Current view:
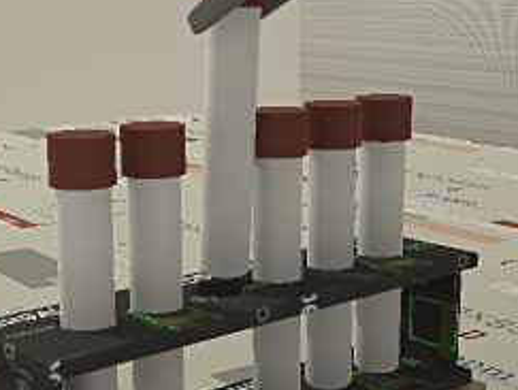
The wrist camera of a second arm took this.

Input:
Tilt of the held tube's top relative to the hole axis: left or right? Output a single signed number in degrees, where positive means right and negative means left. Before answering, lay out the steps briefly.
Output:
Bottom at [224, 271]
50 mm back along its center line: [232, 62]
If it were straight, that would be at [222, 61]
The difference has a component of 9.4 px right
At about 4.35 px/mm, that's 9.4 / 4.35 = 2.2 mm
Its top leans asin(2.2 / 50) = 3° that way, so its bottom points left
Answer: 3
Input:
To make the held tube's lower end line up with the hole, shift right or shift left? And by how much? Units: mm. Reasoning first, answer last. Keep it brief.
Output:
Bottom at [224, 271], hole at [219, 289]
Gap along the axis ≈ 2.9 mm
Pushed straight in, it lands at [224, 282]
Its miss has a component of 5.2 px right
Scale that way ≈ 4.18 px/mm
Offset = 5.2 / 4.18 = 1.2 mm
Answer: left, 1.2 mm
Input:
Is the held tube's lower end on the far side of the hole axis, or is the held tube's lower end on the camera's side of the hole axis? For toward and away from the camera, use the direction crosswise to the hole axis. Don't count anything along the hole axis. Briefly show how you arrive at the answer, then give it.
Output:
Bottom at [224, 271], hole at [219, 289]
Gap along the axis ≈ 2.9 mm
Pushed straight in, it lands at [224, 282]
Its miss has a component of 6.9 px away from the camera
Scale that way ≈ 1.12 px/mm
Offset = 6.9 / 1.12 = 6.2 mm
Answer: far side
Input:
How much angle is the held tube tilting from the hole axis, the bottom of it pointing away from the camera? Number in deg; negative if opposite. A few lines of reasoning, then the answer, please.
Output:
If it were straight, the held tube would be seen about 75° from end-on
It's seen about 73° from end-on
Its top leans 75 - 73 = 2° towards the camera, so its bottom points away from the camera
Answer: 2
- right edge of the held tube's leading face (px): [246, 272]
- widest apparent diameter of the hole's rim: 57 px
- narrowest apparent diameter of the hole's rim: 15 px
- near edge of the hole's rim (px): [219, 297]
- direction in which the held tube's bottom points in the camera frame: [-0.02, 0.96, 0.28]
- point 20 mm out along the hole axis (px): [218, 206]
